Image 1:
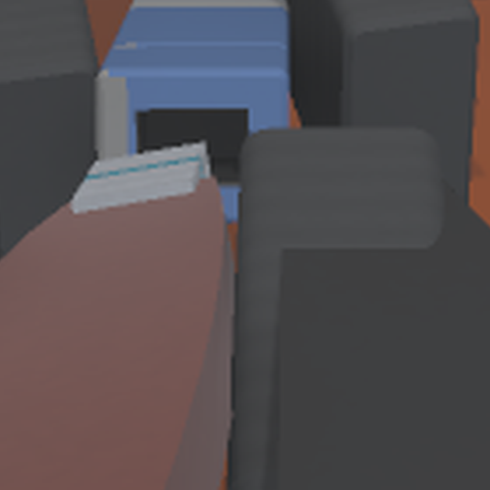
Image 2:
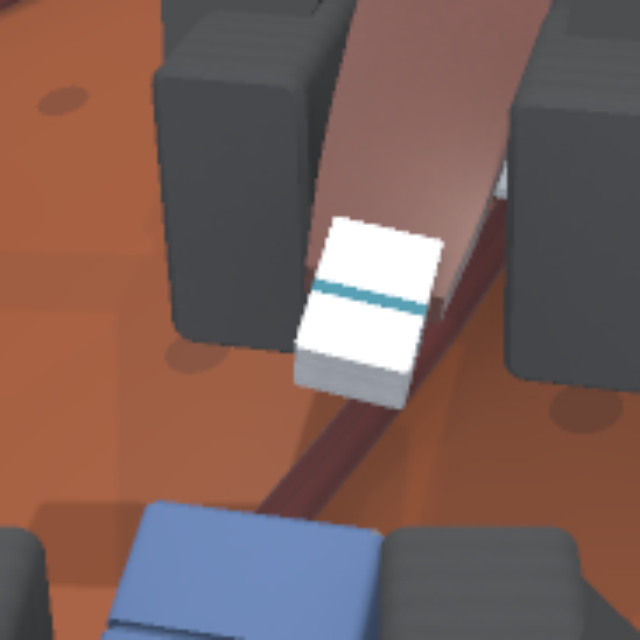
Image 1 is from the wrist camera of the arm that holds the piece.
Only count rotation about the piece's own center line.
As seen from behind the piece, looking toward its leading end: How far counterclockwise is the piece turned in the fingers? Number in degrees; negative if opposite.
10.3

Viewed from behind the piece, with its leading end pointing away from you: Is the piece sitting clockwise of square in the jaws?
no
